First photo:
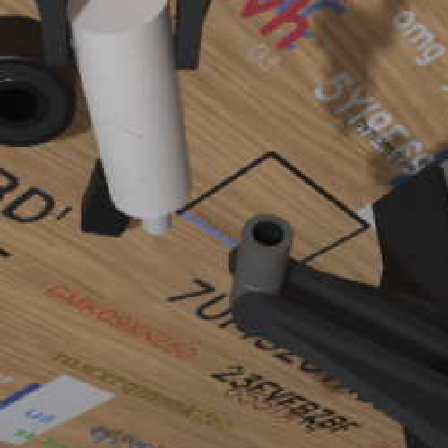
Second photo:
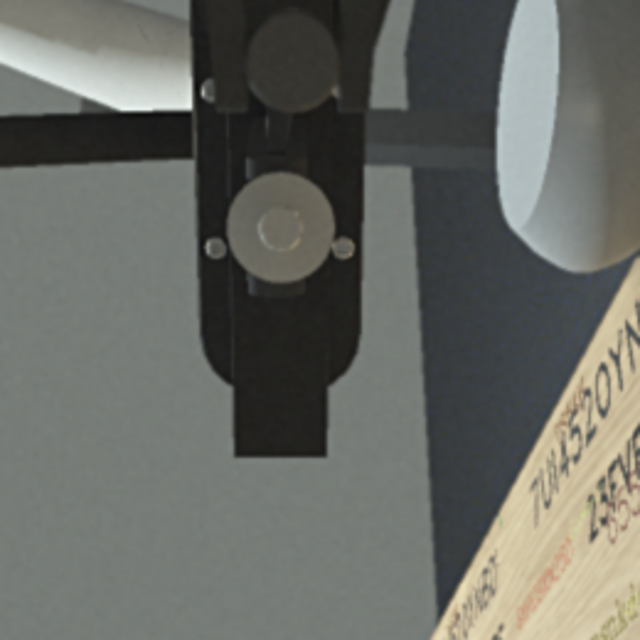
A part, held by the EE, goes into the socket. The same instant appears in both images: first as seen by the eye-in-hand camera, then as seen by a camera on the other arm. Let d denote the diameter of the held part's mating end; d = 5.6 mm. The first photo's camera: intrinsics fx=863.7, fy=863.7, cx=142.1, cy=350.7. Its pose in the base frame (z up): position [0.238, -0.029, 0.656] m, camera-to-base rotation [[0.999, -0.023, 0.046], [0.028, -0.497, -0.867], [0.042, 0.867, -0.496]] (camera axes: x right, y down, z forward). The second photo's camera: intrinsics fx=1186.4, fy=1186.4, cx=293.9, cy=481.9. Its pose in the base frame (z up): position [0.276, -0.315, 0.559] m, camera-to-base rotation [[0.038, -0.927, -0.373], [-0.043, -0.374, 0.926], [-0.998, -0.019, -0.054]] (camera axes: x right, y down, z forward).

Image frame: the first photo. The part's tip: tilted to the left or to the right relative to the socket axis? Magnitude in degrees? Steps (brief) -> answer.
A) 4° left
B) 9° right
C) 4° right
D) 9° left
Tip at (157, 224)
30 mm back along its center line: (135, 104)
If it were straight, that would be at (165, 101)
The difference has a component of 29.3 px to the left
At about 6.2 px/mm, that's 29.3 / 6.2 = 4.7 mm
Its tail end leans asin(4.7 / 30) = 9° that way, so its tip points to the right
Final answer: B
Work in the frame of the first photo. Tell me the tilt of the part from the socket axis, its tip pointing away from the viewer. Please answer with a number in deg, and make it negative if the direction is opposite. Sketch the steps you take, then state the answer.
Tip at (157, 224)
30 mm back along its center line: (135, 104)
If it were straight, that would be at (165, 101)
The difference has a component of 4.8 px toward the viewer
At about 4.34 px/mm, that's 4.8 / 4.34 = 1.1 mm
Its tail end leans asin(1.1 / 30) = 2° that way, so its tip points away from the viewer
Final answer: 2
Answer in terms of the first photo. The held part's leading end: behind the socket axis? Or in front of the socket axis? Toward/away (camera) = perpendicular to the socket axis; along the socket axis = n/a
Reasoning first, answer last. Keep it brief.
Tip at (157, 224), socket at (268, 233)
Gap along the axis ≈ 4.1 mm
Pushed straight in, it lands at (157, 238)
Its miss has a component of 20.0 px toward the viewer
Scale that way ≈ 3.95 px/mm
Offset = 20.0 / 3.95 = 5.1 mm
Final answer: in front
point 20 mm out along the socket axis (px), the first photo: (285, 159)
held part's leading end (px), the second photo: (280, 228)
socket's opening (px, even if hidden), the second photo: (292, 52)
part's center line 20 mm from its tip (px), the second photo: (280, 227)
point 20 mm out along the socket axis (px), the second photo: (293, 47)
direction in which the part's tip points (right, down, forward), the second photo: [0.01, 0.22, -0.98]
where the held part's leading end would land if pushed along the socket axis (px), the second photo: (280, 234)
